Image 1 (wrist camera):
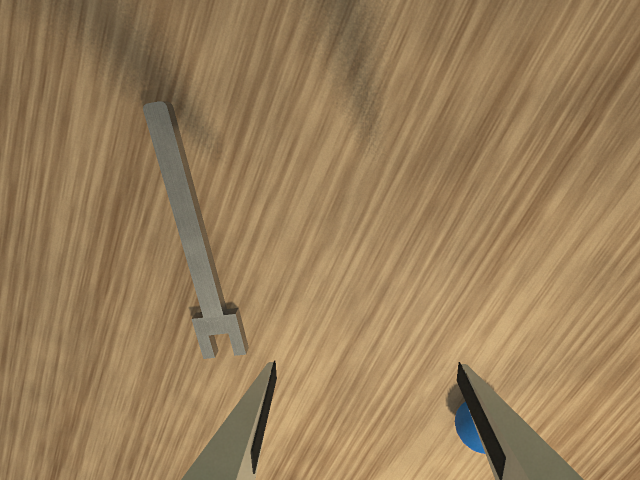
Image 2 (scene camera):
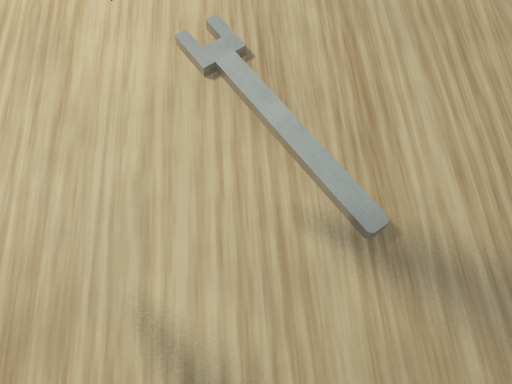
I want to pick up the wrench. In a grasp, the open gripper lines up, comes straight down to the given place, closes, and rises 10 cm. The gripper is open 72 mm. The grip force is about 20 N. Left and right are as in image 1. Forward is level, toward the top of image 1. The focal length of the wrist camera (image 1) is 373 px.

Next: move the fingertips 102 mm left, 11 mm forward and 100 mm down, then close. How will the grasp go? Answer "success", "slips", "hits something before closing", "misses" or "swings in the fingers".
success

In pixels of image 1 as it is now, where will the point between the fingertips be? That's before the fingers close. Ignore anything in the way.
(198, 251)

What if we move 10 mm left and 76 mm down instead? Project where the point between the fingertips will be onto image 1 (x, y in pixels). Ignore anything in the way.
(340, 285)

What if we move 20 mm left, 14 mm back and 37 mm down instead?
(320, 343)
